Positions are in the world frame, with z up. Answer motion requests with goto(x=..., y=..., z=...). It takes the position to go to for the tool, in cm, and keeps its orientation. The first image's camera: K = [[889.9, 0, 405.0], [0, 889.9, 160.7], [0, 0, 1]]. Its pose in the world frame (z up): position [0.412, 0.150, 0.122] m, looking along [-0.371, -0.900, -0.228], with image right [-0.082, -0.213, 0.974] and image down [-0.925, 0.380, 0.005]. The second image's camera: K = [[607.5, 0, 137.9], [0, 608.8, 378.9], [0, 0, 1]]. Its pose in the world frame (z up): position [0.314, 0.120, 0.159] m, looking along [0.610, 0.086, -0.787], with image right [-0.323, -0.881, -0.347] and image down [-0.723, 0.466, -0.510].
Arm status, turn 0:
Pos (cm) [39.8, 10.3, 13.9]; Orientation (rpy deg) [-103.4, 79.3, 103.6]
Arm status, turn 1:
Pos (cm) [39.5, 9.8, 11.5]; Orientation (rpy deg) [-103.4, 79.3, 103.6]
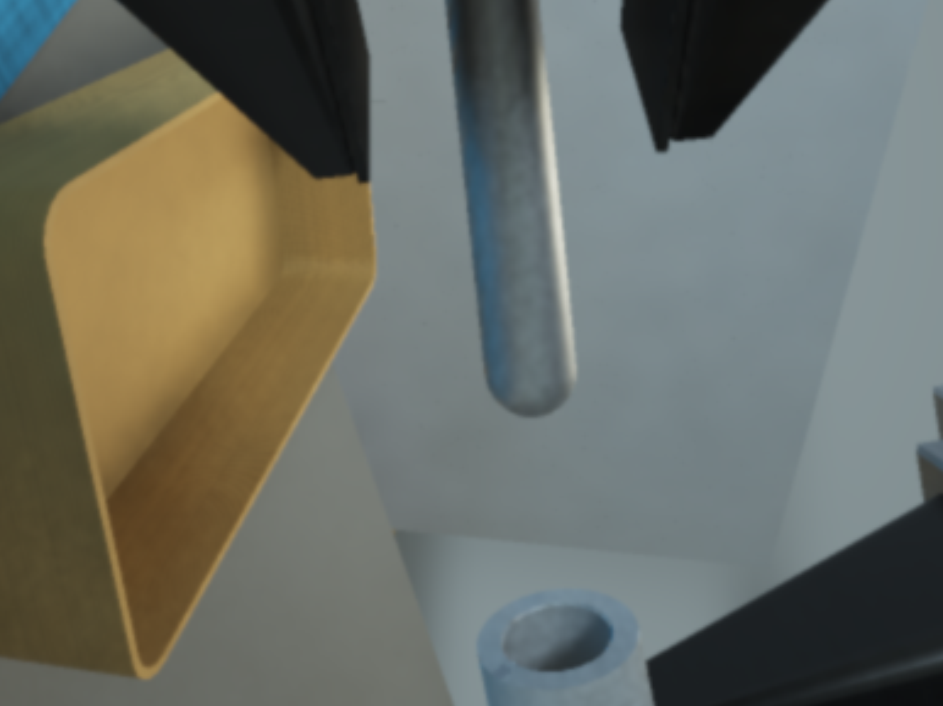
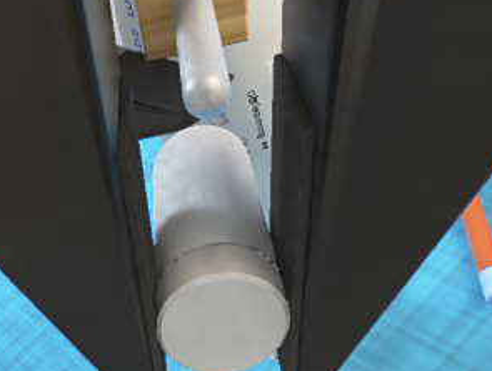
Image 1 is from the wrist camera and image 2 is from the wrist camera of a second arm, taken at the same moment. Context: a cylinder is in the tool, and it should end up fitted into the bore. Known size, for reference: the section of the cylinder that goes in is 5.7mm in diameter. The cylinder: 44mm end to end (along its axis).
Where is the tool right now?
[39.5, 9.8, 11.5]
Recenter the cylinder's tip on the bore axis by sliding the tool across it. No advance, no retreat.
goto(x=39.5, y=10.0, z=11.4)
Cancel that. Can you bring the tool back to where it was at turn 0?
goto(x=39.8, y=10.3, z=13.9)
